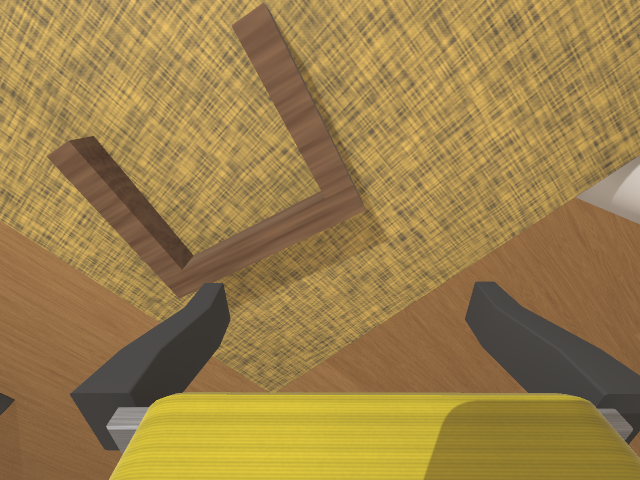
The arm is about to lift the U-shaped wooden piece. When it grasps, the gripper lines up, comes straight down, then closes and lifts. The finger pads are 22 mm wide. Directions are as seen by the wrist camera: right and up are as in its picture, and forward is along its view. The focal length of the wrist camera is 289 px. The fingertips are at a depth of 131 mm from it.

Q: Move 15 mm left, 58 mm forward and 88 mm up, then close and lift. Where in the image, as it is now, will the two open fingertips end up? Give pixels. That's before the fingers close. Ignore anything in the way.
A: (232, 149) and (400, 147)

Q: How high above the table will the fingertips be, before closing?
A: 11 mm

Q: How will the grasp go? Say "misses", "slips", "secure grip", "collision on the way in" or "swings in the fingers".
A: secure grip

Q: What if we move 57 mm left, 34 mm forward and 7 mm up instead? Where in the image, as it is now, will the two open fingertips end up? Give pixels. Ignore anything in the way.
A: (147, 277) and (338, 276)

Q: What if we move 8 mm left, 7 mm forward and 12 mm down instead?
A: (214, 324) and (444, 324)

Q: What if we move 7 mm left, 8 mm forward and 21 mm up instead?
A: (218, 254) and (445, 253)

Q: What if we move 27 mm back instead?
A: (203, 318) and (508, 317)
